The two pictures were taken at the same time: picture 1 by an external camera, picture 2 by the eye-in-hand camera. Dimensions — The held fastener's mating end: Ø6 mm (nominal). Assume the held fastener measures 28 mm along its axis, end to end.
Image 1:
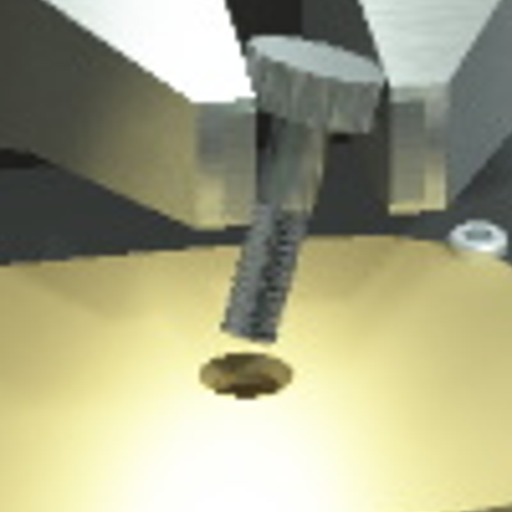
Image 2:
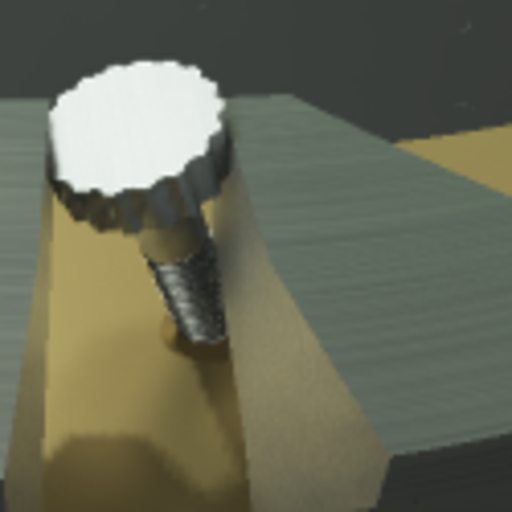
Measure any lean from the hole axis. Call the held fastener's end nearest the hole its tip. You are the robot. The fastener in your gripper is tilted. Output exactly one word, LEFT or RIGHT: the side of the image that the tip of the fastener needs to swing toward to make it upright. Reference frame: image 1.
RIGHT

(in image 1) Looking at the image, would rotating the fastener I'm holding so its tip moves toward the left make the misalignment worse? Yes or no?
Yes

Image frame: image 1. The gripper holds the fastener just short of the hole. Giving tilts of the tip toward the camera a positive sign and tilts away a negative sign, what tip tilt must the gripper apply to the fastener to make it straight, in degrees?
-13.6°

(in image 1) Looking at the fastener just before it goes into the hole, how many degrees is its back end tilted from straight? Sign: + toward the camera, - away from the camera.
-13.6°

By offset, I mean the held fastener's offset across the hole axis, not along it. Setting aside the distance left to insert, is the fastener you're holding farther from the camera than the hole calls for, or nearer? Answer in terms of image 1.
Farther

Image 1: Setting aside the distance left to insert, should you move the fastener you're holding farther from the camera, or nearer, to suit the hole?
Nearer
